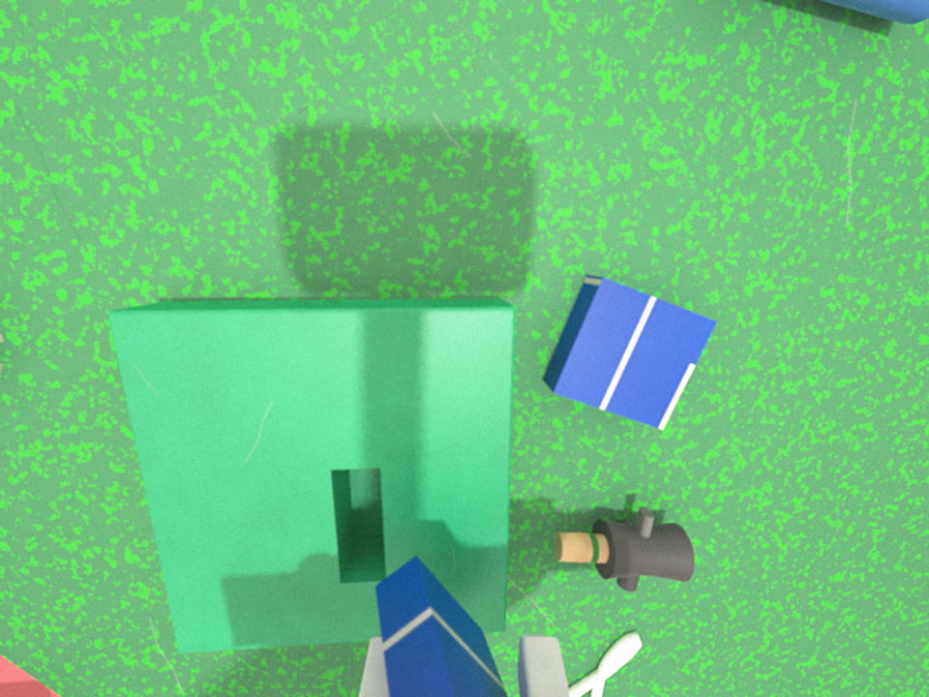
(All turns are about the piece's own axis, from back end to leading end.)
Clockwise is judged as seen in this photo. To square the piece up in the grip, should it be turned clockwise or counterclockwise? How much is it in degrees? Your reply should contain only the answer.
30° clockwise
